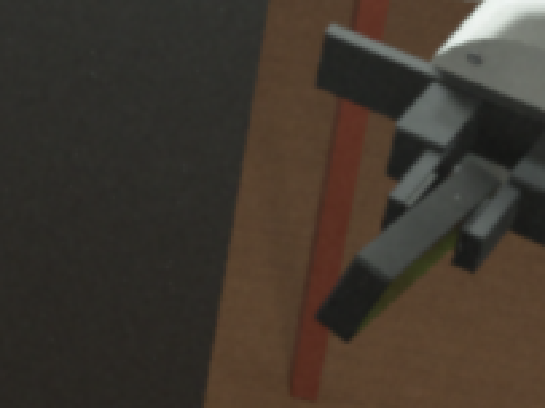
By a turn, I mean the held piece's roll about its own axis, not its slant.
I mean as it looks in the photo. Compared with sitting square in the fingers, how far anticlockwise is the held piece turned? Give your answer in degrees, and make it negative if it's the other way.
-13

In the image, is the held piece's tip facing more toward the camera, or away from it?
Toward
